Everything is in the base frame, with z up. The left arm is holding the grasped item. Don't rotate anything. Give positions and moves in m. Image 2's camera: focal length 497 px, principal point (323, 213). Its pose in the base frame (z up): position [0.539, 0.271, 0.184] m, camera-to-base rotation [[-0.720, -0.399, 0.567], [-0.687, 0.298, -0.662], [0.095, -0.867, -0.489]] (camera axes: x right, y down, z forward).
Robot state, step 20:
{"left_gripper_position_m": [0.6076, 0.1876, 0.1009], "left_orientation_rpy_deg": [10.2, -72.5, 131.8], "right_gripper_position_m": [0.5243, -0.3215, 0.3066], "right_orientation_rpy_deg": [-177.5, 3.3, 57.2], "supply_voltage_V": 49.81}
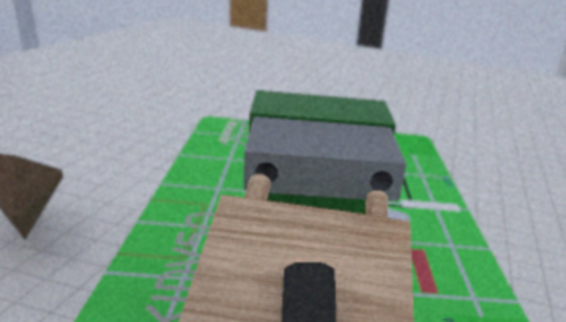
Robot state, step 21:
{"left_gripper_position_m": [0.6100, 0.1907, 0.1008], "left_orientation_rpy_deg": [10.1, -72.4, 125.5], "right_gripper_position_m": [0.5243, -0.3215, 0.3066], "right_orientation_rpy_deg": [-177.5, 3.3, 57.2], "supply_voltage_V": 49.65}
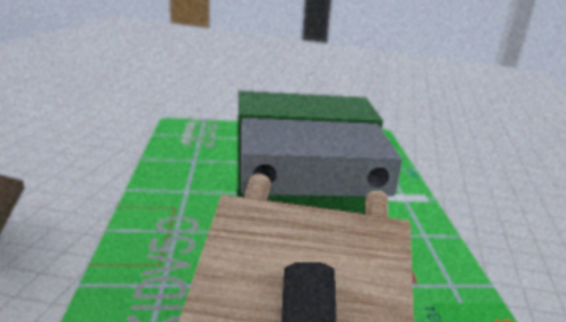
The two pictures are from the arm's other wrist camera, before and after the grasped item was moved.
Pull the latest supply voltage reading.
49.65 V
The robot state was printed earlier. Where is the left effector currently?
[0.6100, 0.1907, 0.1008]
